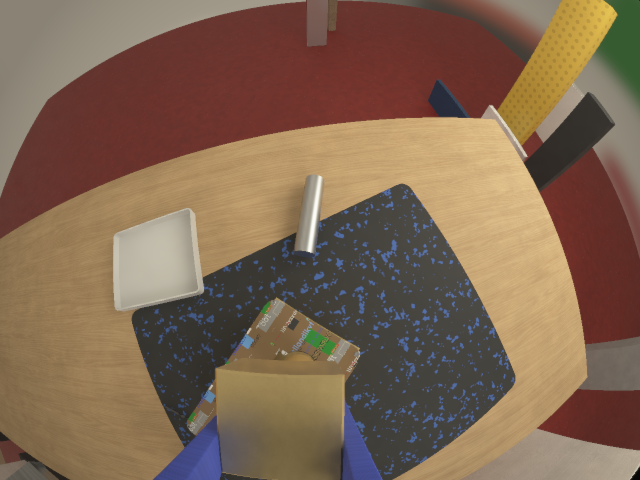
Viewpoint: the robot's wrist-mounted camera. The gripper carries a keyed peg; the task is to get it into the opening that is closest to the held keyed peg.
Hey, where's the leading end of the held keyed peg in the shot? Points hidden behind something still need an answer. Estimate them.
x=298, y=372

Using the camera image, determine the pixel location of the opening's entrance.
x=297, y=370

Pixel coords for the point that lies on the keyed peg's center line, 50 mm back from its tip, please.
x=294, y=385

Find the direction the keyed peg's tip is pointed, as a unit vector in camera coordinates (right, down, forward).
[0.00, 0.36, 0.93]

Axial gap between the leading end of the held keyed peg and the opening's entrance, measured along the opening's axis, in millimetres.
Can't tell exactly when looking along the axis: probably 2 to 28 mm. A look from the side would help.

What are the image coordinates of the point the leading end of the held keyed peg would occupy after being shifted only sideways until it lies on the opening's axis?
x=296, y=372

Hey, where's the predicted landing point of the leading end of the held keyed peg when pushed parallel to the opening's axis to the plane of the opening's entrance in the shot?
x=299, y=370

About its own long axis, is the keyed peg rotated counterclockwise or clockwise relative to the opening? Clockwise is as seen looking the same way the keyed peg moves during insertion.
counterclockwise

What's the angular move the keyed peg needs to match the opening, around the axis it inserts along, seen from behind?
32 degrees clockwise

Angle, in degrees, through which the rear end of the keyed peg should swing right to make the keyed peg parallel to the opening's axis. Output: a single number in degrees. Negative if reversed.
0

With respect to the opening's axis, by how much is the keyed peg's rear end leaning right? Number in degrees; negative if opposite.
0

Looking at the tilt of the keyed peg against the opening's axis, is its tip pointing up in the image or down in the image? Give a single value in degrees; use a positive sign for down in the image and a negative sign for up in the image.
0
